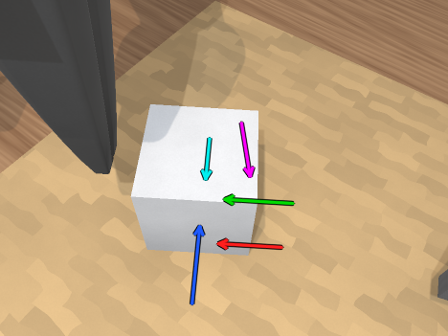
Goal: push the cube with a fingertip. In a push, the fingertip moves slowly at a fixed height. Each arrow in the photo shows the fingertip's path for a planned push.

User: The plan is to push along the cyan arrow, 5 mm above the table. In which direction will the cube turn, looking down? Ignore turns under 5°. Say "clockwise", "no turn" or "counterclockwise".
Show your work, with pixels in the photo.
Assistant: The push goes from [209, 138] to [205, 178].
In the photo, it goes mostly down.
The center of mass is at [201, 182]. Projected to the push's height, it's at [202, 204].
The push's line passes through the center of mass.
Pushing down, through the center of mass, slides it with almost no turn.
Answer: no turn
